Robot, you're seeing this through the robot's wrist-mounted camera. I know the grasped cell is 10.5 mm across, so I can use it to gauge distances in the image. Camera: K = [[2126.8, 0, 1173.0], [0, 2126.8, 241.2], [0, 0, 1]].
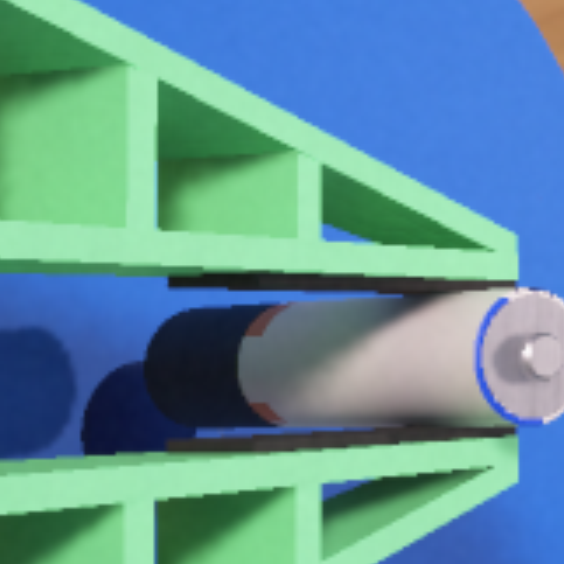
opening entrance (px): (140, 430)
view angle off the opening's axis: 42°
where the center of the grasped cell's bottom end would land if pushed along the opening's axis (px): (129, 369)

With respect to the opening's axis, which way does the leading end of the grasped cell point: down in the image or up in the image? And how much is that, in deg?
0°
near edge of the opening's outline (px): (81, 432)
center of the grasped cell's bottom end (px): (198, 368)

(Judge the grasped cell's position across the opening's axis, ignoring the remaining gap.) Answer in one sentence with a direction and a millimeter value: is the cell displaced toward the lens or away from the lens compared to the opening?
It is displaced 1.3 mm toward the lens.

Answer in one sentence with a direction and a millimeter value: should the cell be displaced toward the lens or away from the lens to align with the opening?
It should be displaced 1.3 mm away from the lens.
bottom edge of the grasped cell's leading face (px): (197, 426)
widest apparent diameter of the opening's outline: 139 px
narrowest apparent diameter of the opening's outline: 113 px

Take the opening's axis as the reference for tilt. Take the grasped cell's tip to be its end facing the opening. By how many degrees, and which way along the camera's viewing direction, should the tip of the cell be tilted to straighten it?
12° toward the camera

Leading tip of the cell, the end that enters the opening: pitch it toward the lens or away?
Toward the lens
